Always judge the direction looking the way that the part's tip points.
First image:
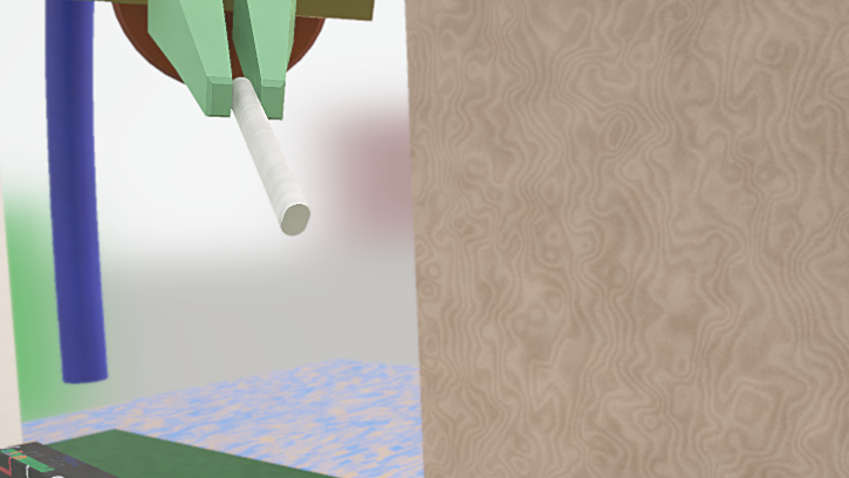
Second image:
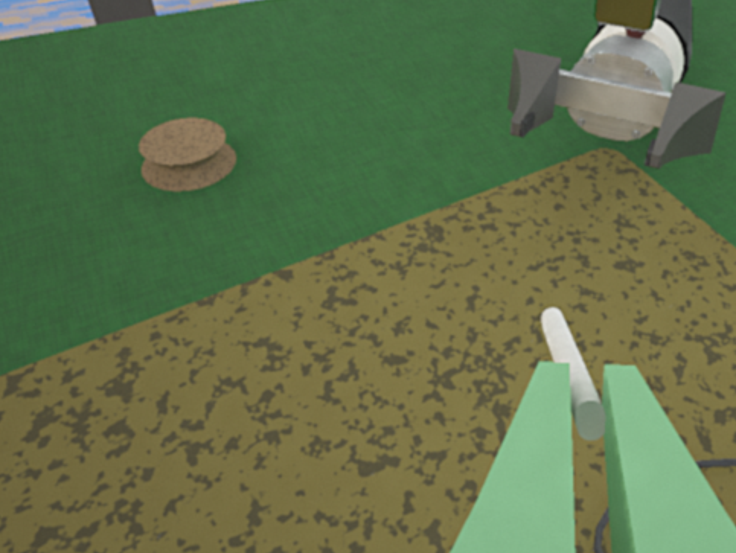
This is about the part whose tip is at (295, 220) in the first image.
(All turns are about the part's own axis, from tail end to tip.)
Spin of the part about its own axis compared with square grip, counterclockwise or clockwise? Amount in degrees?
counterclockwise, 13 degrees

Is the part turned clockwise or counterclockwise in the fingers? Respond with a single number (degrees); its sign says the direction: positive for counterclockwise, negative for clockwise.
13
